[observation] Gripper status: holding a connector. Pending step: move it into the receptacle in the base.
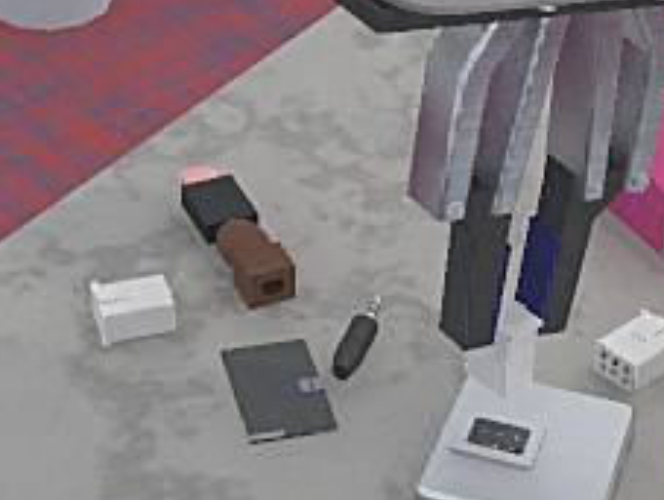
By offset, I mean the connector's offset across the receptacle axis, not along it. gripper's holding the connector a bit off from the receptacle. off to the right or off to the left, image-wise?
to the left
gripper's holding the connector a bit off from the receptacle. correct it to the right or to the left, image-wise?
to the right
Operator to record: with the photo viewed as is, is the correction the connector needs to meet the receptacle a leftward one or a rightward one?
Rightward
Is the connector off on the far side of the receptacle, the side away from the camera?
Yes
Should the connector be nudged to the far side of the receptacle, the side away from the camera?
No
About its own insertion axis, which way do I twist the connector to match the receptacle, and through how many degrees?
Counterclockwise, through 29 degrees.
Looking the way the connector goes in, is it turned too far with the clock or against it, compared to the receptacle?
With it
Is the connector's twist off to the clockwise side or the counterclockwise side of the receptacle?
clockwise
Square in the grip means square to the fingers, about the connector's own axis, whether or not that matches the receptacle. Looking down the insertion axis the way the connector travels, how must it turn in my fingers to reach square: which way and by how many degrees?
Clockwise, 14 degrees
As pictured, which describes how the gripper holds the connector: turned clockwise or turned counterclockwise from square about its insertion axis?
It's held turned counterclockwise from square.
